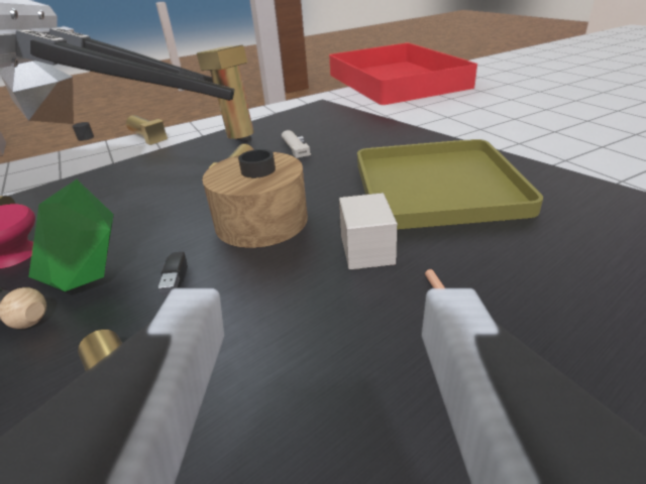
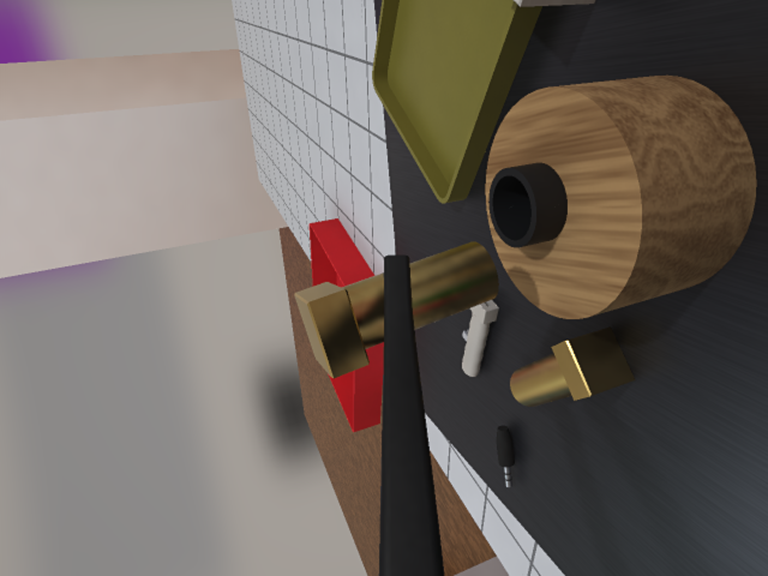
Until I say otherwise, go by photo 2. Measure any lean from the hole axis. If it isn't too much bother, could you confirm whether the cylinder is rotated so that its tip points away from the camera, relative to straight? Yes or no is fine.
No

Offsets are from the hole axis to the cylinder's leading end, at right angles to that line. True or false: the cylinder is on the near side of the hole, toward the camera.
False

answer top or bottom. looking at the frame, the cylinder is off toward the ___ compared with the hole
bottom

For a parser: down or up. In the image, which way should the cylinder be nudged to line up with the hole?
up

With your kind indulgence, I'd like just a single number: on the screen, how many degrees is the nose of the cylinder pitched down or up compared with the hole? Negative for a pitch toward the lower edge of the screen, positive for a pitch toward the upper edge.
+7°

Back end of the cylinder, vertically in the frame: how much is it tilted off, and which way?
7°, down
